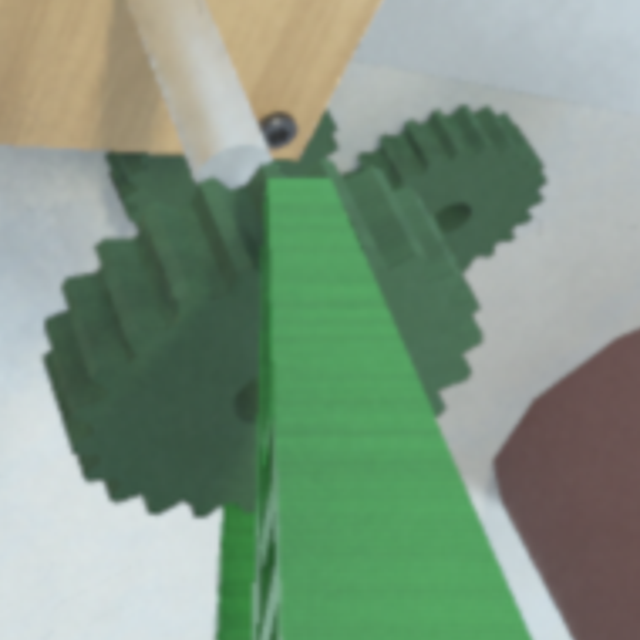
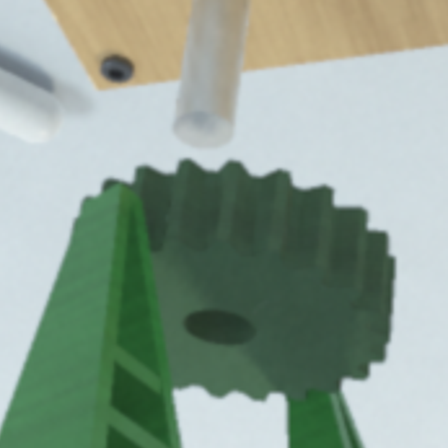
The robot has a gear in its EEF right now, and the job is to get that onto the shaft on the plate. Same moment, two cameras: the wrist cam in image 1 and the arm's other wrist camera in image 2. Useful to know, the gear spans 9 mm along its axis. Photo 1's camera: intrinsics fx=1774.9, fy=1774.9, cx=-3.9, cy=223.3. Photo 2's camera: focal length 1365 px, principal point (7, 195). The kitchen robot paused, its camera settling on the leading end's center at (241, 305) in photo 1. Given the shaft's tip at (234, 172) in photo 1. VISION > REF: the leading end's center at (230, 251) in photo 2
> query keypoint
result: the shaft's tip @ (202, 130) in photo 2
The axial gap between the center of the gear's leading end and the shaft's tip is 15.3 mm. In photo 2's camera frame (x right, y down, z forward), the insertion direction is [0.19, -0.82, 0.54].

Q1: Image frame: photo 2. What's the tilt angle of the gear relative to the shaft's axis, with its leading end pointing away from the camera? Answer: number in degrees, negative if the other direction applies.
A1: -1.2

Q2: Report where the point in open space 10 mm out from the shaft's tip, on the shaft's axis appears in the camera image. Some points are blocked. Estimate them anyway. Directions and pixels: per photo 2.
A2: (191, 207)

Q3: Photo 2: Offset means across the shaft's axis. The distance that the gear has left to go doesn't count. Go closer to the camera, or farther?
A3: Farther.

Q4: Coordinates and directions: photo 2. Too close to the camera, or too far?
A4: Too close.

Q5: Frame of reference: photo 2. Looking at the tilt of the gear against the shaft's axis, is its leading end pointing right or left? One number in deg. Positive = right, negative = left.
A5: 1.3

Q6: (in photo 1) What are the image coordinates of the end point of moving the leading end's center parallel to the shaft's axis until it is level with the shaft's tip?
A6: (188, 165)

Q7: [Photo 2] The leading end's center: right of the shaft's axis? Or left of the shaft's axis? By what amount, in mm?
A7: Right, 4.4 mm

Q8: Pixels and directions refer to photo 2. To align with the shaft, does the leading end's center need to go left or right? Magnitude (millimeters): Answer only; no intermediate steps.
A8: Left, 4.4 mm

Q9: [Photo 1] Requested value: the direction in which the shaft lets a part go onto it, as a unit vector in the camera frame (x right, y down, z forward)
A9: [-0.20, -0.73, 0.65]

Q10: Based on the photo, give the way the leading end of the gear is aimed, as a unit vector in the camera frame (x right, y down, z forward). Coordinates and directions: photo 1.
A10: [-0.23, -0.73, 0.65]

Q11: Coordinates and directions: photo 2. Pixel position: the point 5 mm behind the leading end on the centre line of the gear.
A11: (224, 294)

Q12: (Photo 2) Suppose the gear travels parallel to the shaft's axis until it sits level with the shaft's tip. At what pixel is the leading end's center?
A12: (245, 129)

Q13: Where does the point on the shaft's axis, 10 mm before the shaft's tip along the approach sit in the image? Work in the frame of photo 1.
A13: (270, 261)
